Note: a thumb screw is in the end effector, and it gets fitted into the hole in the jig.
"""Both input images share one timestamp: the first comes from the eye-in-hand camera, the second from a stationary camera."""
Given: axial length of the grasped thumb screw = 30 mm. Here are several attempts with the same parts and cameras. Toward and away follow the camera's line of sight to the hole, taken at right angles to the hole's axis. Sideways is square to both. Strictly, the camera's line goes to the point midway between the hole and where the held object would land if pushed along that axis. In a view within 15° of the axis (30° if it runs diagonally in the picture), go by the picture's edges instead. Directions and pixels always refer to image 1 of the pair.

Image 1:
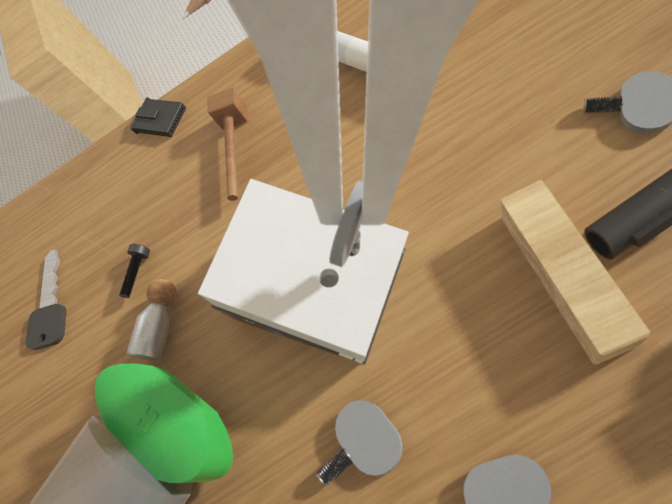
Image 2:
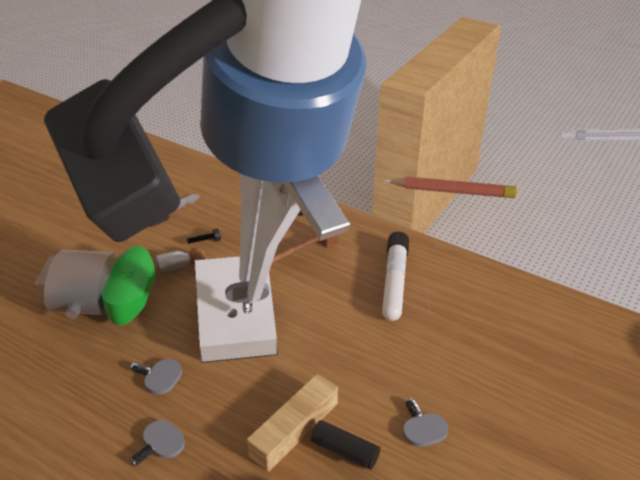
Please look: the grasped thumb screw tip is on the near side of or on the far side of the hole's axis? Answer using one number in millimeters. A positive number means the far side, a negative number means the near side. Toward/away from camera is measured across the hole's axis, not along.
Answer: 6.6
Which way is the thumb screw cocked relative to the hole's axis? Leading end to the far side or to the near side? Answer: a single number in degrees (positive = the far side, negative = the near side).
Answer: -1.5

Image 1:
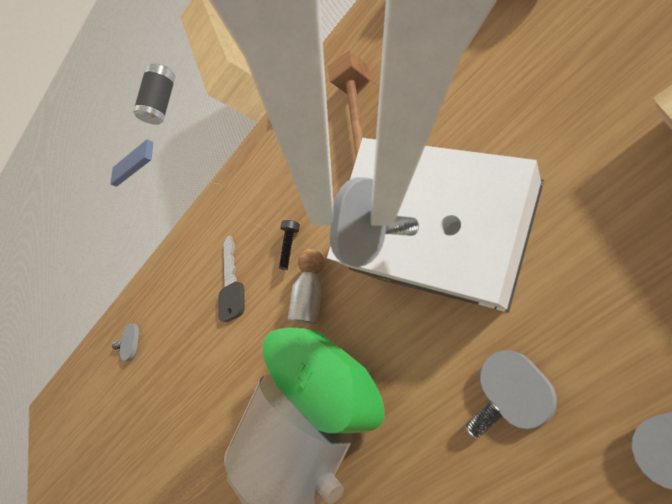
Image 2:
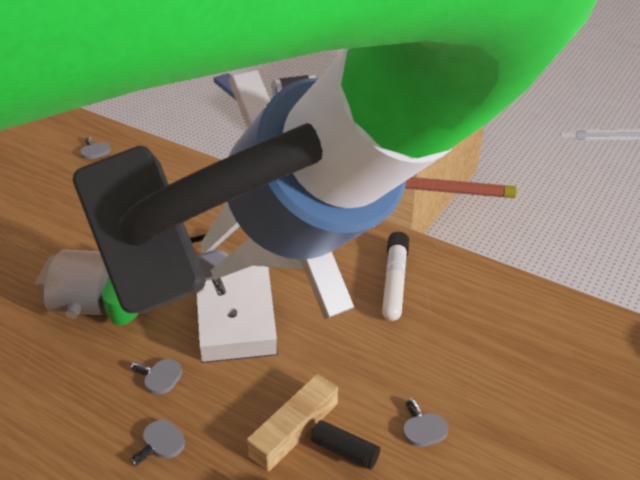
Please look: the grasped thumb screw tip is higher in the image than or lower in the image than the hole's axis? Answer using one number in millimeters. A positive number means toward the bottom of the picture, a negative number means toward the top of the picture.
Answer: 2.1
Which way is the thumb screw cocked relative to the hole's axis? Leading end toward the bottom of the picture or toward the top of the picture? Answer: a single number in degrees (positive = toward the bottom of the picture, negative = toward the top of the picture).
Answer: -5.8

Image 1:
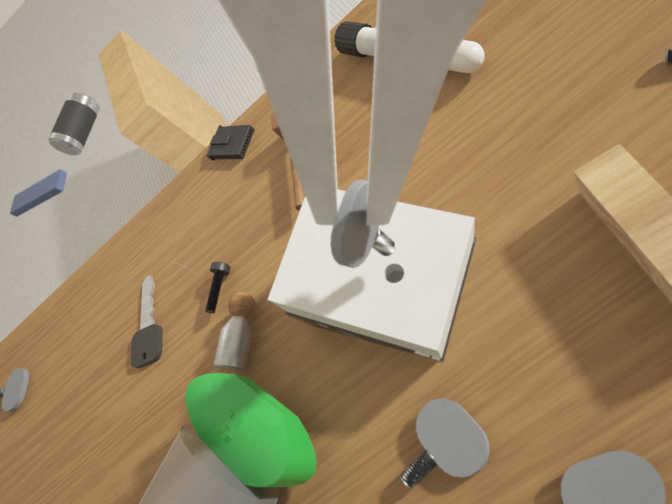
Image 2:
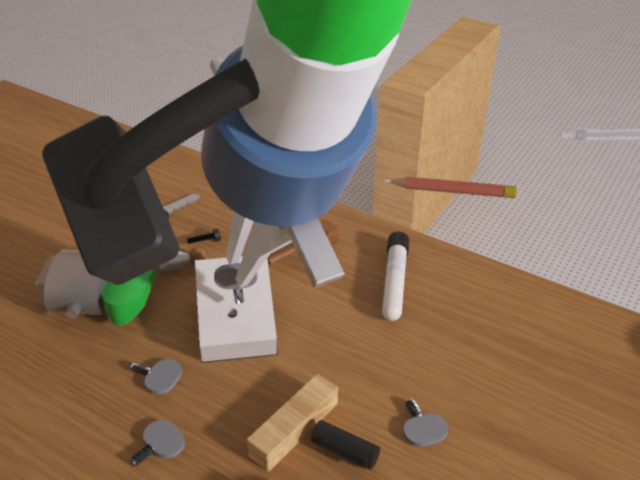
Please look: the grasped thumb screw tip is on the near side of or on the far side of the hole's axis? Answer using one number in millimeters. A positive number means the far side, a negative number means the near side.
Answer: 5.4
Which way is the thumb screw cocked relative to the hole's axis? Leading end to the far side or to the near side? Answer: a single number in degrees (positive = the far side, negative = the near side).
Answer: -7.6

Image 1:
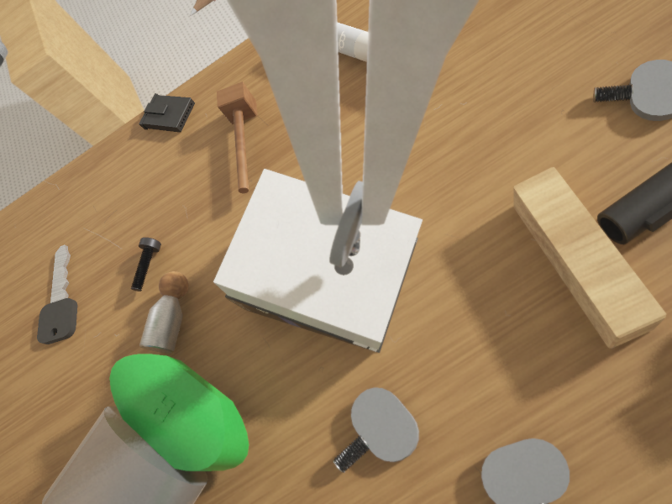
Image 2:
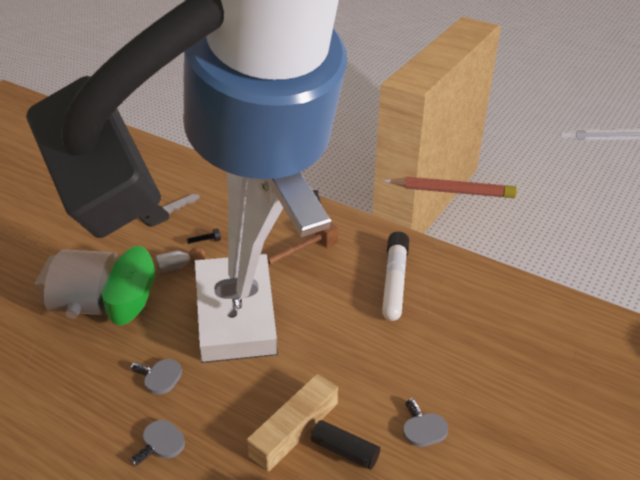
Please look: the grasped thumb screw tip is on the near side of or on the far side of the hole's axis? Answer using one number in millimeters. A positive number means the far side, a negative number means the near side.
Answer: 2.8
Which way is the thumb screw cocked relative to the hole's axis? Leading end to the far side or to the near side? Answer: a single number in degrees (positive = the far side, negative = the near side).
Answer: -1.0
